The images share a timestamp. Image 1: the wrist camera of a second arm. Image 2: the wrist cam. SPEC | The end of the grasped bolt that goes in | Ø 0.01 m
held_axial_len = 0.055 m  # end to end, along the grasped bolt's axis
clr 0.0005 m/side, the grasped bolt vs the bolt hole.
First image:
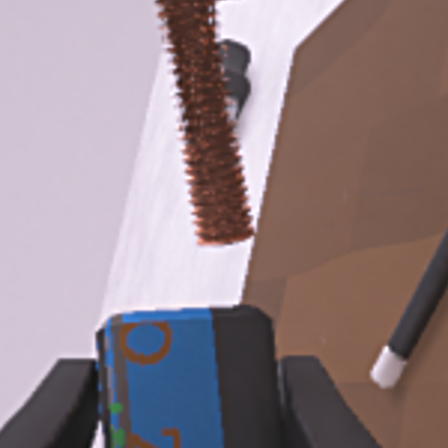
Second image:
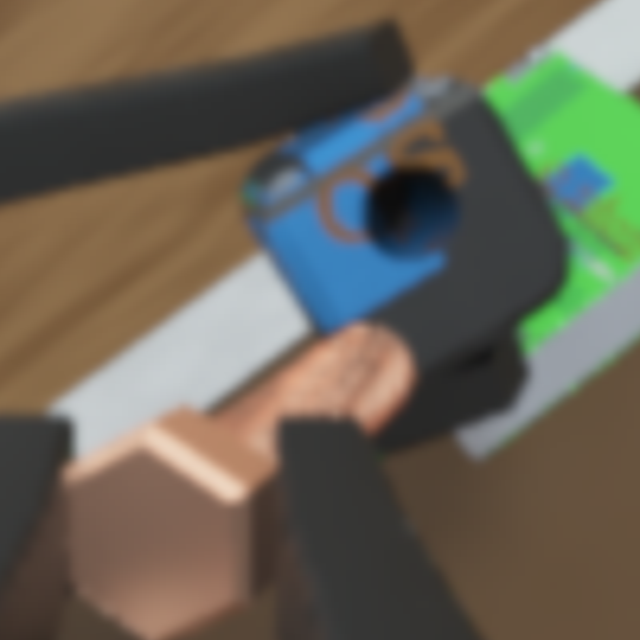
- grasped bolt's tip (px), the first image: x=225, y=239
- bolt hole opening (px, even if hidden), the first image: x=160, y=323
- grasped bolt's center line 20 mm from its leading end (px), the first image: x=204, y=110
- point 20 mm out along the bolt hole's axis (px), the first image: x=151, y=211
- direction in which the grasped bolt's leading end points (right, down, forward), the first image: [0.16, 0.93, 0.33]
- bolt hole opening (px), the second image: x=410, y=212
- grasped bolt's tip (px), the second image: x=368, y=371
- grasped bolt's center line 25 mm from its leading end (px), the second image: x=285, y=436
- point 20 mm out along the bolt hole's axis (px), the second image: x=447, y=224
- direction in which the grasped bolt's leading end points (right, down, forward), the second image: [0.36, -0.24, 0.90]
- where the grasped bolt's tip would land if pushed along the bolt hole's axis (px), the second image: x=353, y=357
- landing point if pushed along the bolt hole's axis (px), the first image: x=231, y=304

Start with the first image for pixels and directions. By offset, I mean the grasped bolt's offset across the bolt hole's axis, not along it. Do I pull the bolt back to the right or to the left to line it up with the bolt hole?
left

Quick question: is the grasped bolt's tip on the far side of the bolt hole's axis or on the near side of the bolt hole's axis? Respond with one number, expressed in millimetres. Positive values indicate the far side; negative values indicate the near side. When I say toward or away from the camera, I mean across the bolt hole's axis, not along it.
-11.9

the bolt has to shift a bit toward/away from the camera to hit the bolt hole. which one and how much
away, 11.9 mm

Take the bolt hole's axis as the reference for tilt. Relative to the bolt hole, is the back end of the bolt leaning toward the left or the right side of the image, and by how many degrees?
Toward the left side, 5 degrees

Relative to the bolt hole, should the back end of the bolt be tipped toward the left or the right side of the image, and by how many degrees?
Toward the right side, 5 degrees

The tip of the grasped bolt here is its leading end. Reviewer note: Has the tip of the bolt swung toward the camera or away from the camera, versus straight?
The tip has swung 27° away from the camera.

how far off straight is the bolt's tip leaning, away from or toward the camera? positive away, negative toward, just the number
+27°

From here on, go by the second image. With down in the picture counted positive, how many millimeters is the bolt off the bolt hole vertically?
15.7 mm

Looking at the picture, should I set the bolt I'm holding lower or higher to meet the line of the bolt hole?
higher
